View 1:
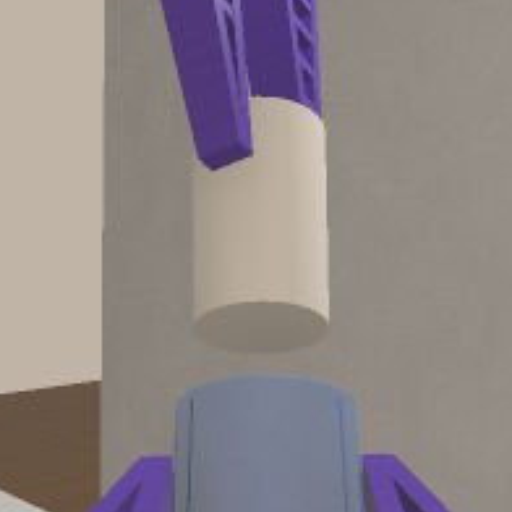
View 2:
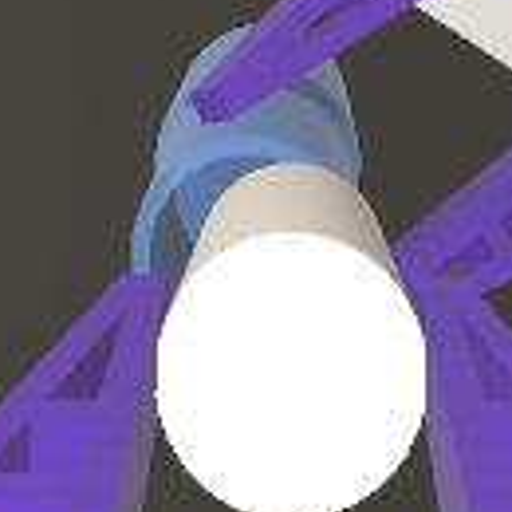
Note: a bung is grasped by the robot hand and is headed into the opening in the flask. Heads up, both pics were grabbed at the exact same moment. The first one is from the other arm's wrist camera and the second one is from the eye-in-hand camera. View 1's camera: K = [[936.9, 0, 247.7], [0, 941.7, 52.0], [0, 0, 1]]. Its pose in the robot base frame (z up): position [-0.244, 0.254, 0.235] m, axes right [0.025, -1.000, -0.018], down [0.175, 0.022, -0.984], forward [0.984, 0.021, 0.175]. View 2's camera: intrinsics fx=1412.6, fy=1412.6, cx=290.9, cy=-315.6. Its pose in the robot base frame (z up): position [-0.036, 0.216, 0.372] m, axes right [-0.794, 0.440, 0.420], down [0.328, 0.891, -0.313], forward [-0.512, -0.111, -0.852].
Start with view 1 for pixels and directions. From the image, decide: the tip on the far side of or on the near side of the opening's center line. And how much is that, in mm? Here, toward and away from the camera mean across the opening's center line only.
near side, 6 mm
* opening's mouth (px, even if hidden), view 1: (265, 405)
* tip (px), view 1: (261, 329)
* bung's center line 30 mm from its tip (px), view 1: (258, 160)
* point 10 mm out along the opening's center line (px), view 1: (264, 340)
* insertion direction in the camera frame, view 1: [0.00, 0.79, -0.62]
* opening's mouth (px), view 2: (246, 255)
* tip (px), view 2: (291, 260)
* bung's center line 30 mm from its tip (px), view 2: (291, 354)
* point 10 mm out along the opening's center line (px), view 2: (243, 280)
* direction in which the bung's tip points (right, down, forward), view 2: [0.00, 0.12, 0.99]
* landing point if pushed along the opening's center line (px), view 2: (292, 237)
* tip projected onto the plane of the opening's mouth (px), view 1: (262, 392)
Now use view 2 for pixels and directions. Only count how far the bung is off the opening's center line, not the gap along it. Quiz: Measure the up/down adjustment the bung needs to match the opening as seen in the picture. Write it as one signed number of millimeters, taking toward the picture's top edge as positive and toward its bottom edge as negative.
-2 mm
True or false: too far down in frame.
False
